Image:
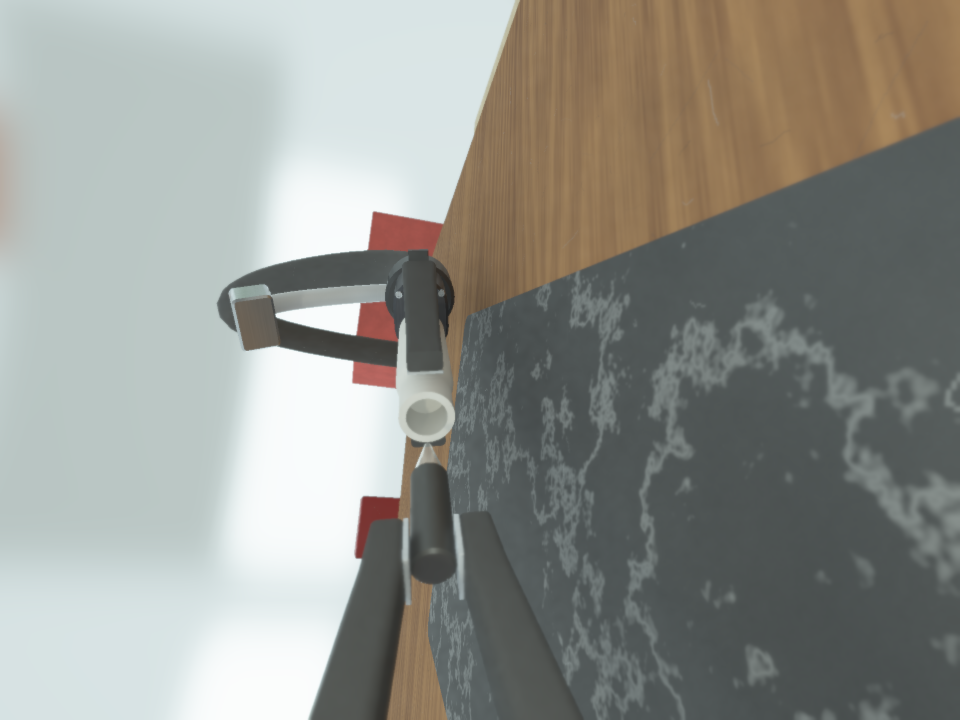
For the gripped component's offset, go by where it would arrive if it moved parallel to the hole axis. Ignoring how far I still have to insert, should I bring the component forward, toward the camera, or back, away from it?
I should bring it forward.
